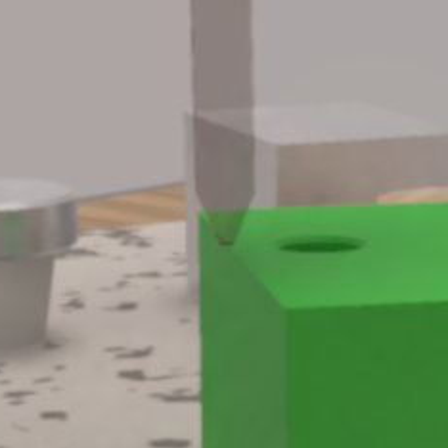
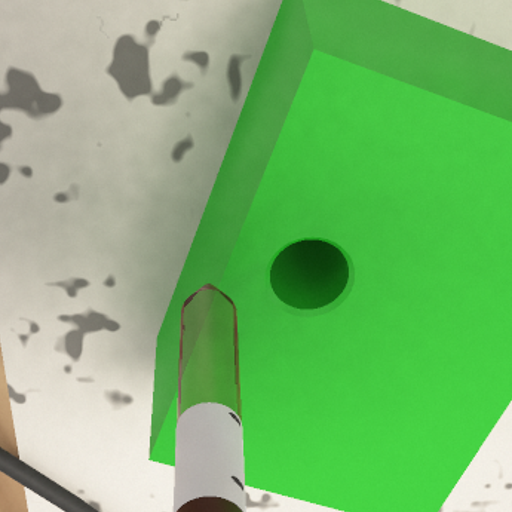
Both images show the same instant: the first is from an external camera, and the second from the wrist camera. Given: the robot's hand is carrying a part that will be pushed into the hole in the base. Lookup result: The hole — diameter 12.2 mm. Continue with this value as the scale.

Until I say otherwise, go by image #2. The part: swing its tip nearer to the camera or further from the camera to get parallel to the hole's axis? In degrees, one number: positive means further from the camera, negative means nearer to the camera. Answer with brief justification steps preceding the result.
Tip at (208, 289)
50 mm back along its center line: (209, 502)
If it were straight, that would be at (209, 509)
The difference has a component of 6.9 px nearer to the camera
At about 6.42 px/mm, that's 6.9 / 6.42 = 1.1 mm
Its back end leans asin(1.1 / 50) = 1° that way, so its tip points further from the camera
Answer: -1

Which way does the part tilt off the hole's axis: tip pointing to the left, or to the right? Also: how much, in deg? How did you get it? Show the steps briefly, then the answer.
Tip at (208, 289)
50 mm back along its center line: (209, 502)
If it were straight, that would be at (209, 509)
The difference has a component of 1.1 px to the right
At about 8.59 px/mm, that's 1.1 / 8.59 = 0.1 mm
Its back end leans asin(0.1 / 50) = 0° that way
Answer: 0 deg

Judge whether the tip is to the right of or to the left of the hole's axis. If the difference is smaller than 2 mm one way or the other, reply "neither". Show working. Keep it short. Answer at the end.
Tip at (208, 289), hole at (309, 278)
Gap along the axis ≈ 1.6 mm
Pushed straight in, it lands at (208, 284)
Its miss has a component of 101.1 px to the left
Scale that way ≈ 6.5 px/mm
Offset = 101.1 / 6.5 = 15.6 mm
Answer: left

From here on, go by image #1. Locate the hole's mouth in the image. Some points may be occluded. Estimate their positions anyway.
(319, 244)

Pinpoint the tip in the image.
(226, 244)

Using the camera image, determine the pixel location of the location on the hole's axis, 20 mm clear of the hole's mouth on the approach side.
(318, 104)

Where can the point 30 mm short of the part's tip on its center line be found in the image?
(221, 27)

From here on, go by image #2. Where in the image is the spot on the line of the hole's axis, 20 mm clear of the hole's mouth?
(320, 350)

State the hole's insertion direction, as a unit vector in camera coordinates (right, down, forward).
[-0.01, -0.65, 0.76]

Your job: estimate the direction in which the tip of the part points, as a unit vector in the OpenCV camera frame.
[-0.01, -0.63, 0.78]

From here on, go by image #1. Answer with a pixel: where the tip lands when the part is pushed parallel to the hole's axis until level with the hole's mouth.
(226, 255)

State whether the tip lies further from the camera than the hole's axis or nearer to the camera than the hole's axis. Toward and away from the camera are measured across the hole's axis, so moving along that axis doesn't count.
nearer

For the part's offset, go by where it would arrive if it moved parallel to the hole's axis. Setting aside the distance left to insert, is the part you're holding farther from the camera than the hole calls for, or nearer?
Nearer
